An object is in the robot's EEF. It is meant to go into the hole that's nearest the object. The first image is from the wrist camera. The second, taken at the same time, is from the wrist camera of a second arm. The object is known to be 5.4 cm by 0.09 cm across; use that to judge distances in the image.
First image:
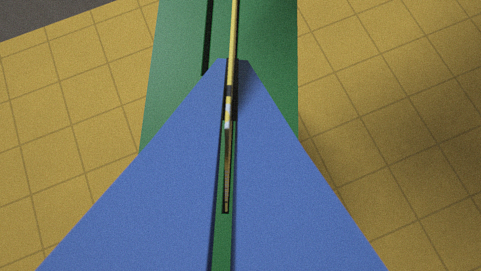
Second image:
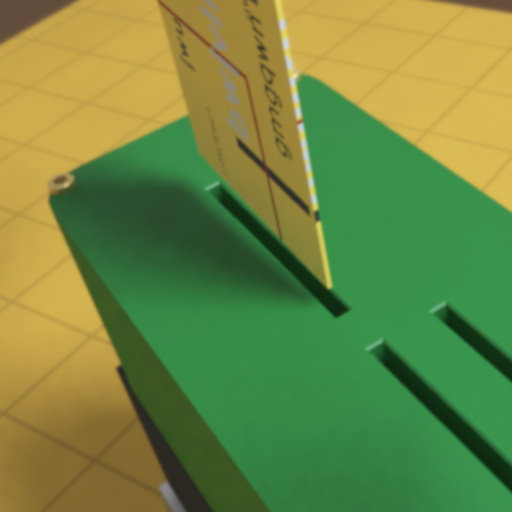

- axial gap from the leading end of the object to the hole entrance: 7 mm
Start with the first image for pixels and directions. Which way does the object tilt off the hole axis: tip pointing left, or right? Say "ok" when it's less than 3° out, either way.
ok
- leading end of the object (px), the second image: (260, 215)
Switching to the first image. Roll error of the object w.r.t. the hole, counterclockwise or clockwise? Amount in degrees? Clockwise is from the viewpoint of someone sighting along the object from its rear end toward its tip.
0°
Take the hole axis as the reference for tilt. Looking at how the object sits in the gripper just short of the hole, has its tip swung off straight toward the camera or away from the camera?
Its tip has swung 5° toward the camera.
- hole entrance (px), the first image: (228, 152)
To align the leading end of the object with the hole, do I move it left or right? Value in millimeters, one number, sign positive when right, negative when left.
0
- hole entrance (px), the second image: (271, 243)
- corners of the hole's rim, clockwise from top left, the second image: (206, 188), (218, 182), (349, 308), (335, 316)
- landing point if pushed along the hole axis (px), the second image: (267, 241)
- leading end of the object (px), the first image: (229, 151)
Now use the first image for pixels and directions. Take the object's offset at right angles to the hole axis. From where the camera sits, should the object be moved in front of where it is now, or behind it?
behind
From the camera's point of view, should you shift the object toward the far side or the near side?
The far side
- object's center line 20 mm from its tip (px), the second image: (242, 138)
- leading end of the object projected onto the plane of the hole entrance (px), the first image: (229, 155)
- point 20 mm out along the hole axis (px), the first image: (229, 140)
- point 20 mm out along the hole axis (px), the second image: (249, 166)
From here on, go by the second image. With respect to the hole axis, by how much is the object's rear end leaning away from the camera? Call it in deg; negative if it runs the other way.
-4
